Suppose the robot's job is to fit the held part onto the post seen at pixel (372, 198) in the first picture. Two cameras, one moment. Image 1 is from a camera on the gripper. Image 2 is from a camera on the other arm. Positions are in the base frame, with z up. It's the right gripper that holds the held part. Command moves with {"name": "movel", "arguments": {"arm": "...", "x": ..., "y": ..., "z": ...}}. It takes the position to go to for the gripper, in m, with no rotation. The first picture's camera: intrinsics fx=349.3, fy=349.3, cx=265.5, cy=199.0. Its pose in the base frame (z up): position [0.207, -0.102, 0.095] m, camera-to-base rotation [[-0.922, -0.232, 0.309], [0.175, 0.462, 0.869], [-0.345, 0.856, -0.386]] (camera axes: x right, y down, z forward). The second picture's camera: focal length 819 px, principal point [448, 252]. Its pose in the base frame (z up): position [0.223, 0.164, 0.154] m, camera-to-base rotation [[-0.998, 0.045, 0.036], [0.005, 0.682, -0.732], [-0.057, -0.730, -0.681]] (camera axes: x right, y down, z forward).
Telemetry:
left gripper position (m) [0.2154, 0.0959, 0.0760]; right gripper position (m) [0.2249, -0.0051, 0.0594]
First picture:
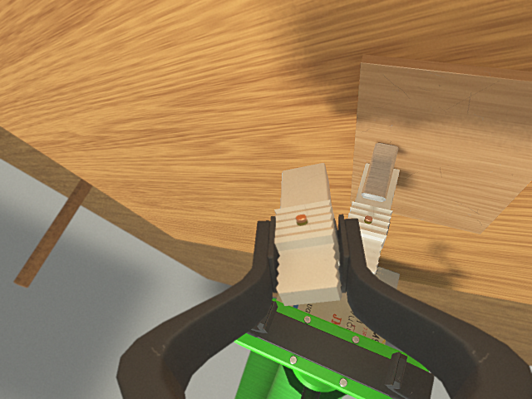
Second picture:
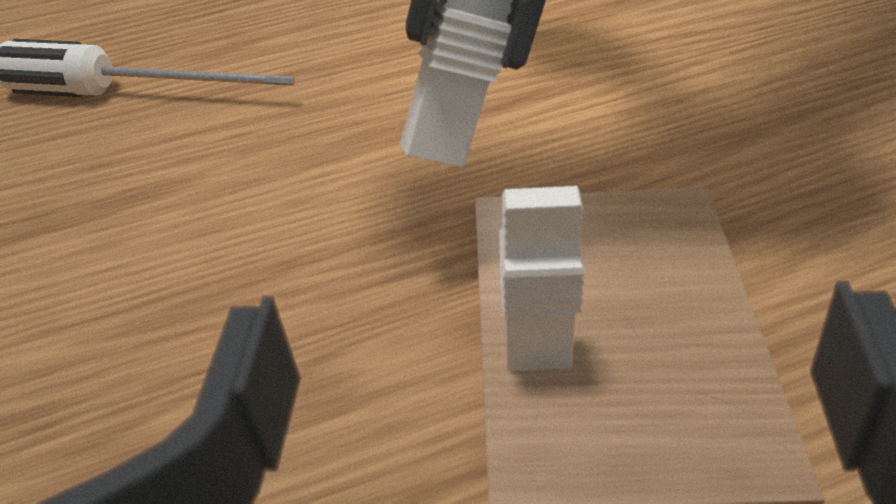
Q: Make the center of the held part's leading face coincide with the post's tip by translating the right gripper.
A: {"name": "movel", "arguments": {"arm": "right", "x": 0.2018, "y": 0.0122, "z": 0.0529}}
